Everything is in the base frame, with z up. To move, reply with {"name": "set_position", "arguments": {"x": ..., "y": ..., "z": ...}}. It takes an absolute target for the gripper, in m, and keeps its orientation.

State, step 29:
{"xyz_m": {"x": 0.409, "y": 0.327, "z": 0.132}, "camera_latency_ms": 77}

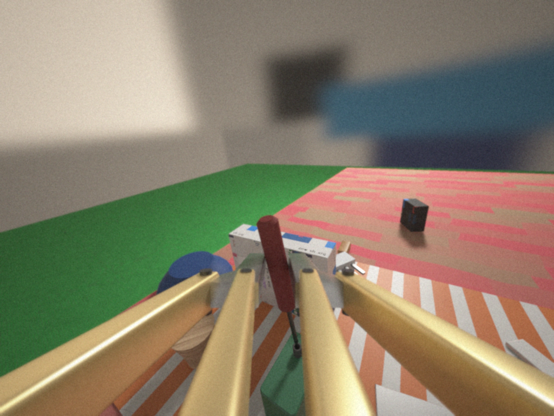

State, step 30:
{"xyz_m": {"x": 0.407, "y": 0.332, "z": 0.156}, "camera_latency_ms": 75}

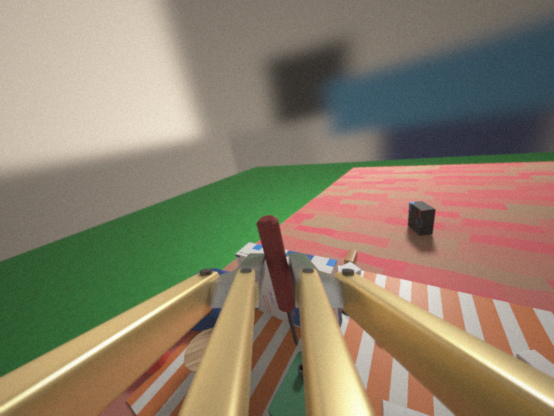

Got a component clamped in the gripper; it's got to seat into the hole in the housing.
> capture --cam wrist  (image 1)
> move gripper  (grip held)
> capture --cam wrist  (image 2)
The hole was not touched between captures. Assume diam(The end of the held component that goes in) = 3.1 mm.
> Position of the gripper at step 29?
{"x": 0.409, "y": 0.327, "z": 0.132}

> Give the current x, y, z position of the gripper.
{"x": 0.407, "y": 0.332, "z": 0.156}

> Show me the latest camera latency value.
75 ms
